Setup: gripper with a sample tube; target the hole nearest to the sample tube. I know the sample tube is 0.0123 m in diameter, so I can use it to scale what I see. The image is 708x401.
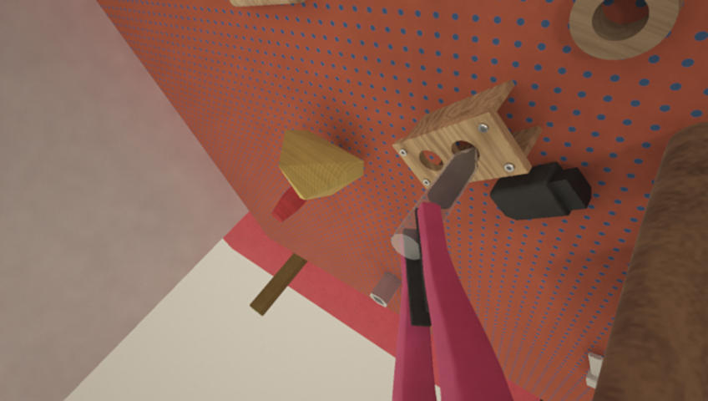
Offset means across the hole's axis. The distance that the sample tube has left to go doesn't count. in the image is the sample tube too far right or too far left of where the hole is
too far right
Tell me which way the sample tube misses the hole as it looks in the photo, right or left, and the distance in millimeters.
Right, 2 millimeters
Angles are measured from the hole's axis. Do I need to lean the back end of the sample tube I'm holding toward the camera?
No.
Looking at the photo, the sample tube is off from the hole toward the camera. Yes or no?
Yes
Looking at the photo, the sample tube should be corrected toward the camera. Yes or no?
No
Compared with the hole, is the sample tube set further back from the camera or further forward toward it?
Further forward
